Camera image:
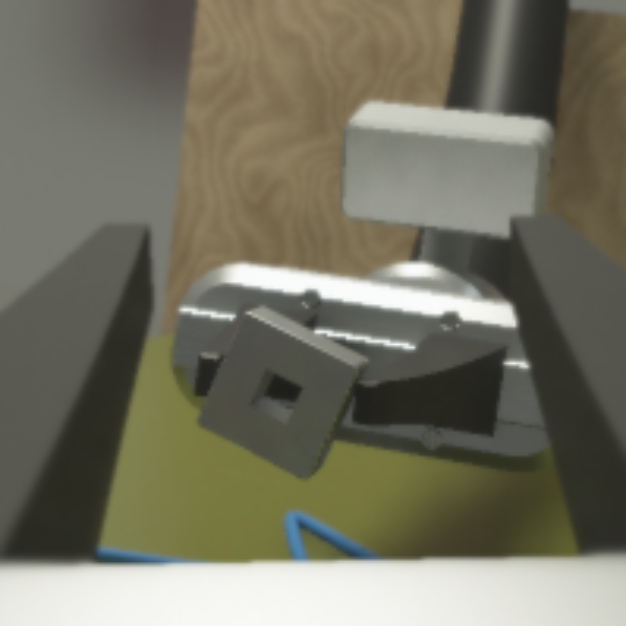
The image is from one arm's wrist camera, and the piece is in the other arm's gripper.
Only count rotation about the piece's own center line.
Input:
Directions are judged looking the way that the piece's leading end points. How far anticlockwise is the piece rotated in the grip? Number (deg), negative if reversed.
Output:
17

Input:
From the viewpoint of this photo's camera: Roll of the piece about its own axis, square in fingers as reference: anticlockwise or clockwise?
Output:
Clockwise

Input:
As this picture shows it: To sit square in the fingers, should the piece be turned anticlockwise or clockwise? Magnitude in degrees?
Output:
Anticlockwise, 17°

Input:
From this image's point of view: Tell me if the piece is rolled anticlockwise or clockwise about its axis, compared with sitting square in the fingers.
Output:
Clockwise
